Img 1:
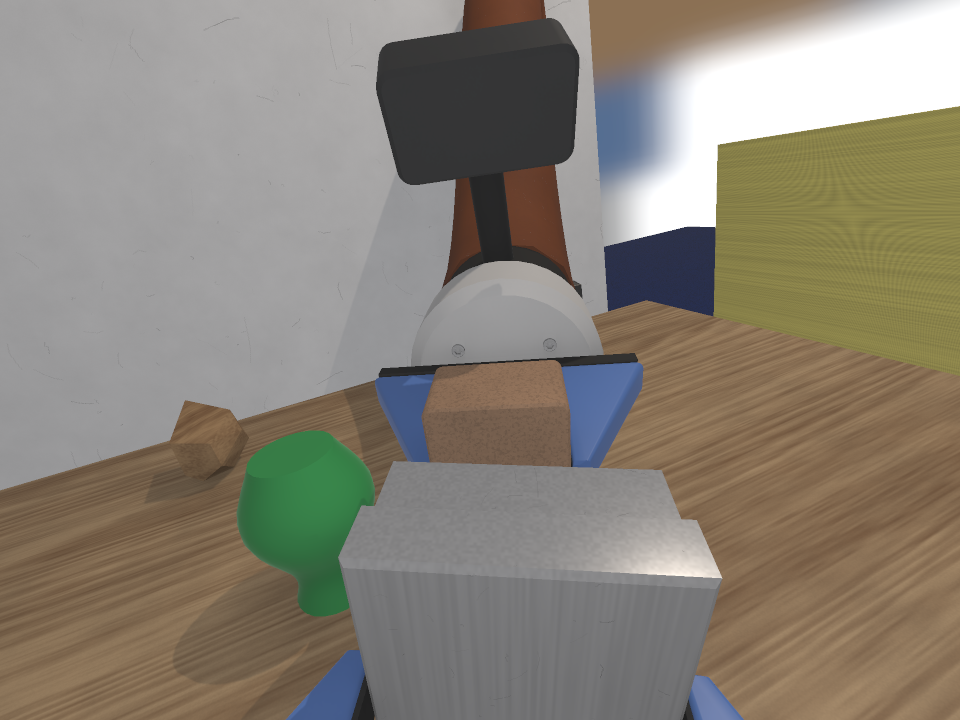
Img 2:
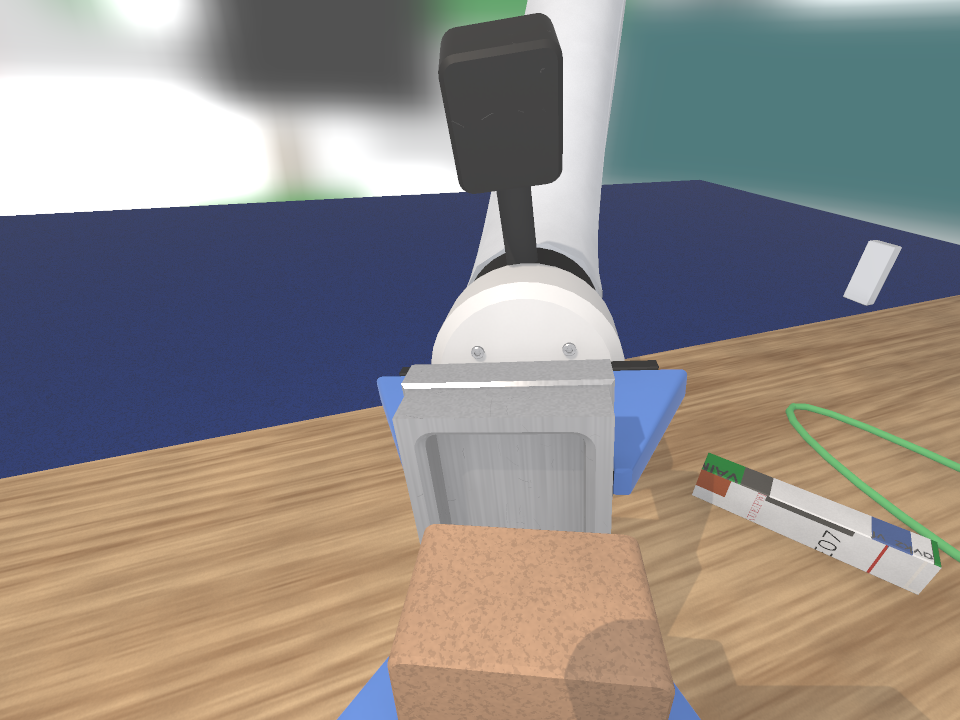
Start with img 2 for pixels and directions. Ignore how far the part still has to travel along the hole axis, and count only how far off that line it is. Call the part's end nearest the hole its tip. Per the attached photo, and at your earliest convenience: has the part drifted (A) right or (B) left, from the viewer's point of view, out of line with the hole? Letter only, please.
A
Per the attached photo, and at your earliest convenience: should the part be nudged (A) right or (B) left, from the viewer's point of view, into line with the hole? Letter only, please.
B
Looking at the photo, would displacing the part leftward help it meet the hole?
Yes
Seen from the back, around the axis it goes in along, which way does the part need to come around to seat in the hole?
Counterclockwise
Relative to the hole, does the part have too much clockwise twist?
Yes.
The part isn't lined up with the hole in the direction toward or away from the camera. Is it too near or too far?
Too near
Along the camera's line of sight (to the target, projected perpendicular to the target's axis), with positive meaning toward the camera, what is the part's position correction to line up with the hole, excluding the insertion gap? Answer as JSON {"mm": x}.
{"mm": -3}
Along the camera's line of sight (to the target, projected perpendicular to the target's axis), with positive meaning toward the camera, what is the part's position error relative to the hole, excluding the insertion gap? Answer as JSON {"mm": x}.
{"mm": 3}
